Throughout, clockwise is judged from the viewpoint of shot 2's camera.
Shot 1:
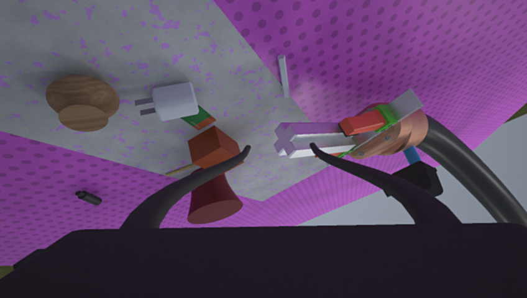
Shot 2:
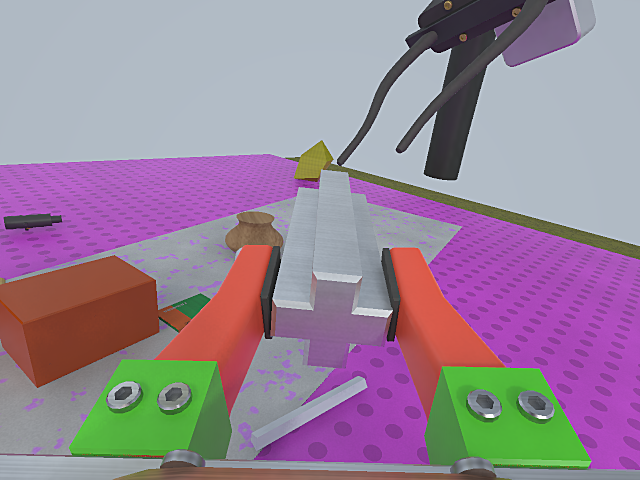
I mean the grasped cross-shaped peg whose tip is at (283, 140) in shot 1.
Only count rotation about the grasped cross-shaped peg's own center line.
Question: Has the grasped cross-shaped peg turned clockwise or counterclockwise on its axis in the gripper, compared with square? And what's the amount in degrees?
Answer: clockwise, 6 degrees

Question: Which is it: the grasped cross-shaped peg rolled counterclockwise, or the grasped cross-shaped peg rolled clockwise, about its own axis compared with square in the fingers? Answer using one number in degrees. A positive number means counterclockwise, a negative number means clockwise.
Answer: -6
